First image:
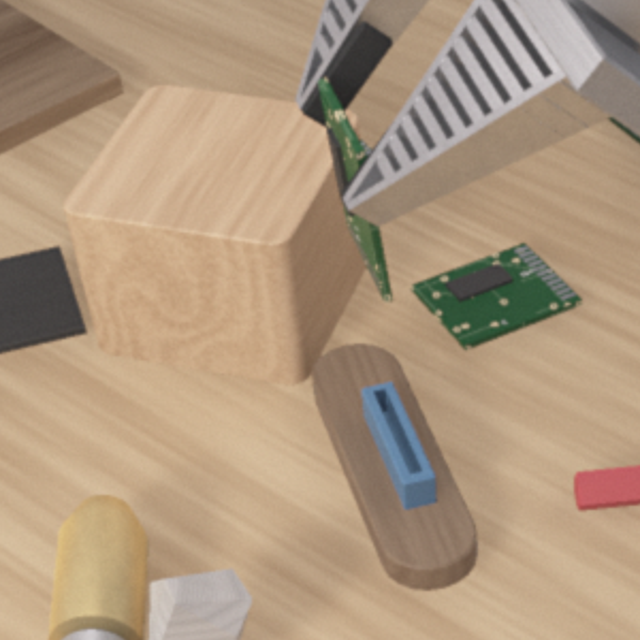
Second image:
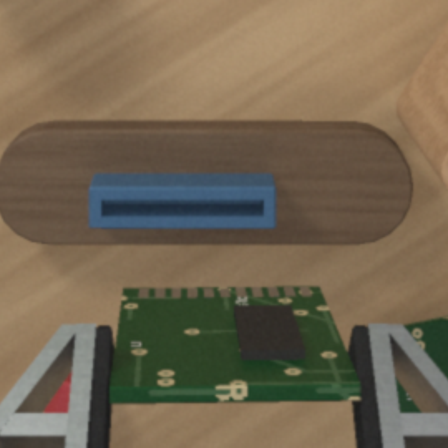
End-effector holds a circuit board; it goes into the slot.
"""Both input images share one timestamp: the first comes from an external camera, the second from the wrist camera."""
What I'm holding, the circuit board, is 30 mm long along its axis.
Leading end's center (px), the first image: (370, 264)
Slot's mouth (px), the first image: (397, 430)
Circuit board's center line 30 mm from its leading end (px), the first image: (340, 114)
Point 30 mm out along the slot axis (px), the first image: (387, 304)
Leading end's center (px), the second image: (221, 293)
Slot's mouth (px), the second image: (182, 208)
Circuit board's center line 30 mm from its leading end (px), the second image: (235, 394)
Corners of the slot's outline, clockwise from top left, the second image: (101, 200), (263, 200), (263, 216), (101, 216)
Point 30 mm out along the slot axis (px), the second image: (177, 287)
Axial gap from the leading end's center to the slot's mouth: 35.0 mm
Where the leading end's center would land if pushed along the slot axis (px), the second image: (217, 199)
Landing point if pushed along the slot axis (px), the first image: (382, 414)
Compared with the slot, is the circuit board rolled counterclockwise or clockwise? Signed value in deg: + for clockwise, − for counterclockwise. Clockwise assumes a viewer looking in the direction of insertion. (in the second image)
0.0
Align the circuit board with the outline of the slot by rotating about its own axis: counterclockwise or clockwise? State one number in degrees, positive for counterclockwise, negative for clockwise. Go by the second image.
0.0
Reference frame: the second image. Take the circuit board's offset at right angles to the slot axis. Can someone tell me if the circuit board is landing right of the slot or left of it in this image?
It's landing right of it.
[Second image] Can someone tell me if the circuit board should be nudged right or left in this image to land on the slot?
It should be nudged left.
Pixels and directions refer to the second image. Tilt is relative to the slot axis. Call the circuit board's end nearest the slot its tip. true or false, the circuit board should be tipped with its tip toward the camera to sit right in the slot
true
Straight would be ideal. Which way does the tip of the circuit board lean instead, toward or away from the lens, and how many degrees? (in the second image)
Away from the lens, 5.1°
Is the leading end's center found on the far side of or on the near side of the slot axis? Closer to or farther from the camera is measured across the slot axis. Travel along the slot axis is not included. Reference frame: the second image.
Near side
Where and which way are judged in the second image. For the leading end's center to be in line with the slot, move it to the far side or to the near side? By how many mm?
Far side, 1.4 mm
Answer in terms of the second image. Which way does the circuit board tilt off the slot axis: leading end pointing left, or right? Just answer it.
Left
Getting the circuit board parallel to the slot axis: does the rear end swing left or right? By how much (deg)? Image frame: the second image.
Left, 1.7 degrees
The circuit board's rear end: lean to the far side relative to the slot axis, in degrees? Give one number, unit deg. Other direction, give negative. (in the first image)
0.5
